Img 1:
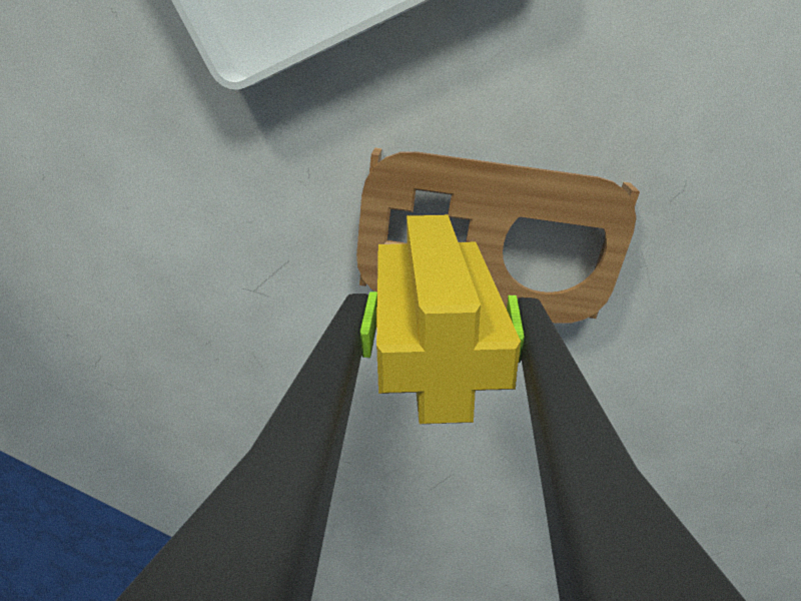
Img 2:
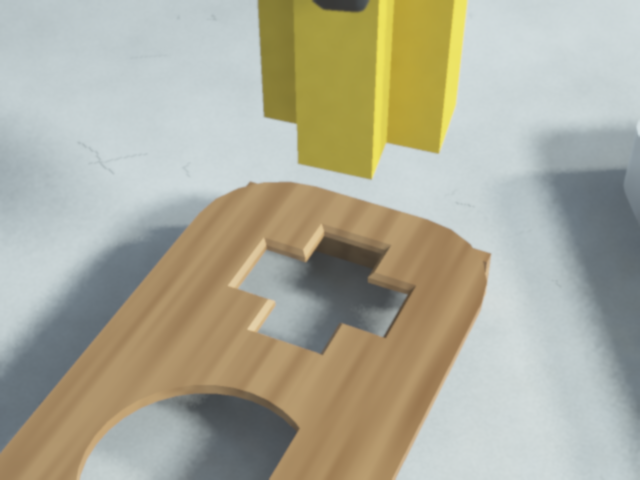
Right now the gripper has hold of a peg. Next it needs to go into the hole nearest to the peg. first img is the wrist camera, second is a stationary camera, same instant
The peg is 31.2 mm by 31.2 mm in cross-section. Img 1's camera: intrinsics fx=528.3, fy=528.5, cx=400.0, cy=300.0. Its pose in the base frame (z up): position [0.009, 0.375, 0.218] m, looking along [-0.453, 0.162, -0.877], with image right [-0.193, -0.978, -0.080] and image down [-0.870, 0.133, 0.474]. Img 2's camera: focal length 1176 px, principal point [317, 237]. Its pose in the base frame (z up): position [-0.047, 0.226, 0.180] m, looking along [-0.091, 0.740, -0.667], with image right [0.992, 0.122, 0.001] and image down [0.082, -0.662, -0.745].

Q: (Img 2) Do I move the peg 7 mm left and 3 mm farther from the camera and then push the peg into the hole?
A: Not yet. Swing the peg's back end 7° farther from the camera, pivoting on its tip. Roll it 8° clockwise, as seen from its back end. Then make that move, and slide it straight in.
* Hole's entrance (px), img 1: [427, 232]
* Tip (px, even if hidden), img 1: [426, 260]
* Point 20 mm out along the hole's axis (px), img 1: [425, 251]
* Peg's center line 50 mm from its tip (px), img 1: [442, 338]
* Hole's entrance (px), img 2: [322, 285]
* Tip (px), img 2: [360, 116]
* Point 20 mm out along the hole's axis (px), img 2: [322, 210]
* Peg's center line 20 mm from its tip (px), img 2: [362, 24]
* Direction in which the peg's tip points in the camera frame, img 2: [0.01, 0.66, 0.75]
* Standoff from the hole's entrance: 44 mm
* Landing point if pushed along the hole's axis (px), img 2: [354, 296]
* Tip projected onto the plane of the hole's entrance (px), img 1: [430, 215]

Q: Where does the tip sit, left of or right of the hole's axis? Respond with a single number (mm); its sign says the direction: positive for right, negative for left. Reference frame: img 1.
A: 1
